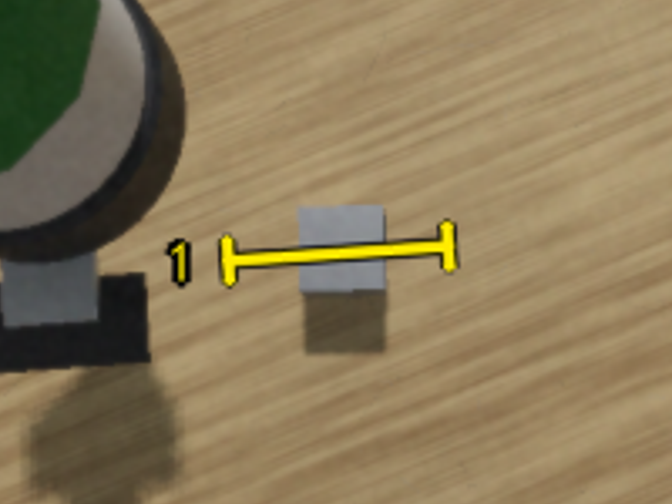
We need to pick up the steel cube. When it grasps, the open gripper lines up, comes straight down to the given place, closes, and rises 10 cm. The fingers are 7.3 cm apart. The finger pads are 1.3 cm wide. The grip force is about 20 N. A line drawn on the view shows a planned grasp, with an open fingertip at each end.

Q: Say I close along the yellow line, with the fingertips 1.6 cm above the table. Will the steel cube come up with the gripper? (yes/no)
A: yes
